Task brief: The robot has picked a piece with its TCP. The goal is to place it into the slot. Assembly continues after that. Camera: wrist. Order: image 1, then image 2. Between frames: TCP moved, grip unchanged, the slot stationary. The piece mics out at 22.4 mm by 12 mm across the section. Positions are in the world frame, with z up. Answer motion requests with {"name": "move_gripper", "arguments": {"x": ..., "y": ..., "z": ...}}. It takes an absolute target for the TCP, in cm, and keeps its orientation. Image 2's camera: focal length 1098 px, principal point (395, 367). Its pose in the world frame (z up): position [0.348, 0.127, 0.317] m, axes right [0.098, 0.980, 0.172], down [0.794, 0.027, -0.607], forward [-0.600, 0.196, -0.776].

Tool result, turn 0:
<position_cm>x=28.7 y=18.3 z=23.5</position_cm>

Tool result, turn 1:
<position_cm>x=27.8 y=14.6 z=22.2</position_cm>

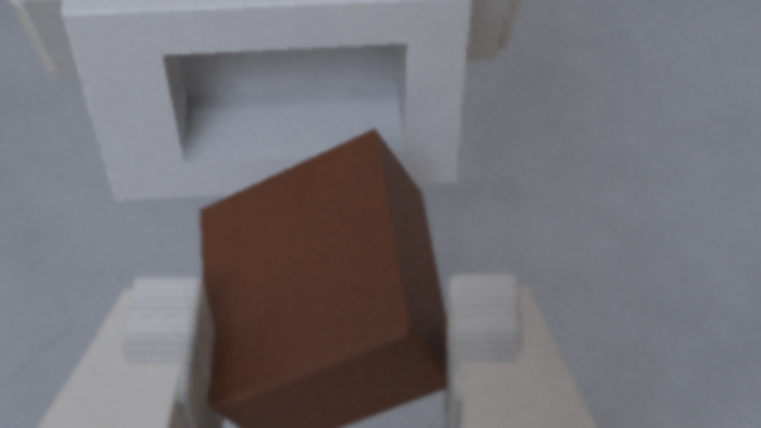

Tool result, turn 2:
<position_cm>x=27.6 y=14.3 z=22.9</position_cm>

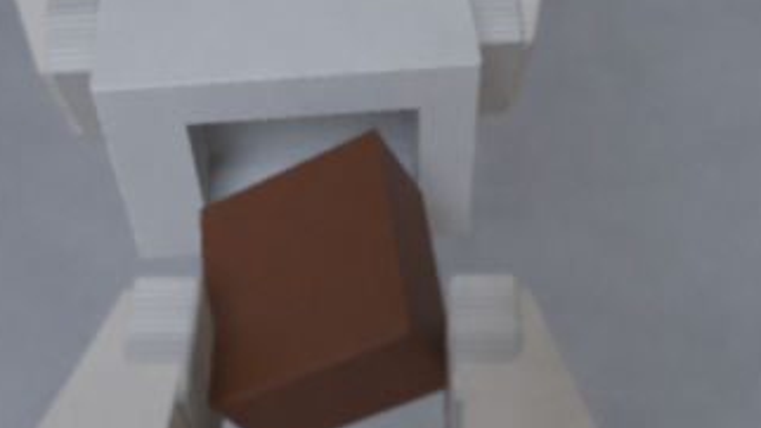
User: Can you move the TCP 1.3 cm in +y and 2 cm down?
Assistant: {"name": "move_gripper", "arguments": {"x": 27.6, "y": 15.6, "z": 20.9}}
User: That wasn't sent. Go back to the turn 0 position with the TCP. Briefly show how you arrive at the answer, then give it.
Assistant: Now at x=27.6 y=14.3 z=22.9
Move by x=1.1 y=4.0 z=0.6
x: 27.6 + 1.1 = 28.7
y: 14.3 + 4.0 = 18.3
z: 22.9 + 0.6 = 23.5
Final answer: {"name": "move_gripper", "arguments": {"x": 28.7, "y": 18.3, "z": 23.5}}
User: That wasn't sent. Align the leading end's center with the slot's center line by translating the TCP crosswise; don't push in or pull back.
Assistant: {"name": "move_gripper", "arguments": {"x": 27.6, "y": 14.3, "z": 22.6}}
